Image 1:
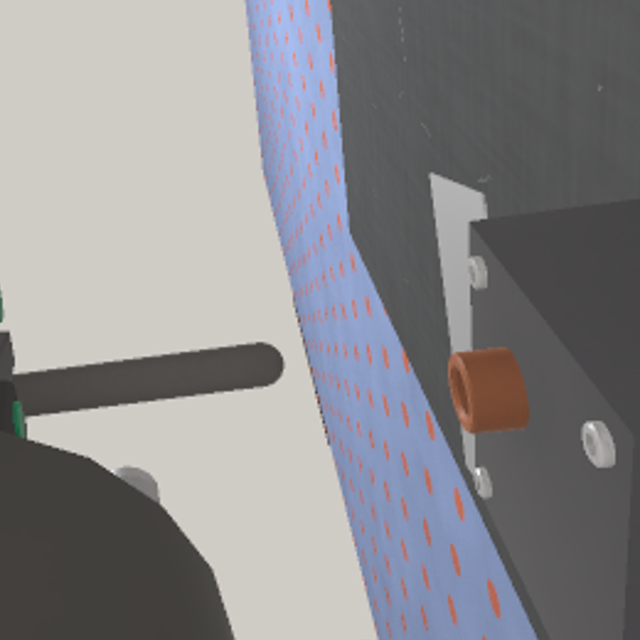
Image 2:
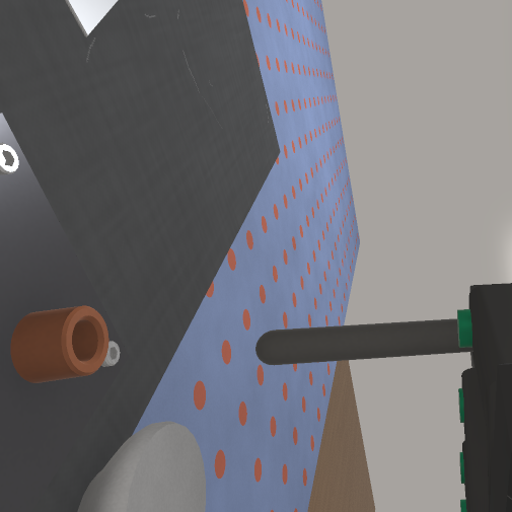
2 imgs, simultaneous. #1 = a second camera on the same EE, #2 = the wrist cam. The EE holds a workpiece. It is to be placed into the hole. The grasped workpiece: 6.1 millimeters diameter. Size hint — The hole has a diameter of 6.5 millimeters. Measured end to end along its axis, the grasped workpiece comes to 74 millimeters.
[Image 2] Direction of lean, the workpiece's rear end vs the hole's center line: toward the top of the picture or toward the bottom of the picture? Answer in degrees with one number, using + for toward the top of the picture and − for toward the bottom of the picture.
-5
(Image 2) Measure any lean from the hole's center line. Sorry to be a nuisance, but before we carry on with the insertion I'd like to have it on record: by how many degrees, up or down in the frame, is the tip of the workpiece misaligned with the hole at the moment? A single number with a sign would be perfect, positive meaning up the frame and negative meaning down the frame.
+5°
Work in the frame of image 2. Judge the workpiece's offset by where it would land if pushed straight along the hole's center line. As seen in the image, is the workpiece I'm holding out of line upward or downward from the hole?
downward
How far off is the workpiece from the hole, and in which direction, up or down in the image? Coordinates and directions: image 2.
5 mm down
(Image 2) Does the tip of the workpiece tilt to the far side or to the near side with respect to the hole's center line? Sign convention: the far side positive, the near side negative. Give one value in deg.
2
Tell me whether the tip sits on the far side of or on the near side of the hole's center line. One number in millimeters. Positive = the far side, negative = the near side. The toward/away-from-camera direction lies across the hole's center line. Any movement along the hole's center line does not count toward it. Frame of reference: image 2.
5
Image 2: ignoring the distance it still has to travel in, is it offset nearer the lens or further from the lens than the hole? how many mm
further from the lens, 5 mm
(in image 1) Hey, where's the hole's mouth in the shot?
[459, 393]
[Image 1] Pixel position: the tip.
[283, 361]
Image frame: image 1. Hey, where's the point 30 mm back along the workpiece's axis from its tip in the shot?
[69, 389]
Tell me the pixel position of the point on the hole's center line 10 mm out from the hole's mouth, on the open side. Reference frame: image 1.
[384, 401]
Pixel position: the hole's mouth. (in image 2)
[88, 339]
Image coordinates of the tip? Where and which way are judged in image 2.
[256, 348]
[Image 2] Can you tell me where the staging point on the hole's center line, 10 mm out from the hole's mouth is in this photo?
[157, 330]
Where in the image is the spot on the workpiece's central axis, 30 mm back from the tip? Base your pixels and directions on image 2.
[430, 337]
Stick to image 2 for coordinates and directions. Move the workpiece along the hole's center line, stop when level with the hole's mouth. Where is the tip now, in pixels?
[112, 370]
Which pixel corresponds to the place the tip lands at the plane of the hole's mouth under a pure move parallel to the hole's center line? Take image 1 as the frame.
[455, 342]
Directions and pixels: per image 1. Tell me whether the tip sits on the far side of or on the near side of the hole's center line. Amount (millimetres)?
near side, 4 mm
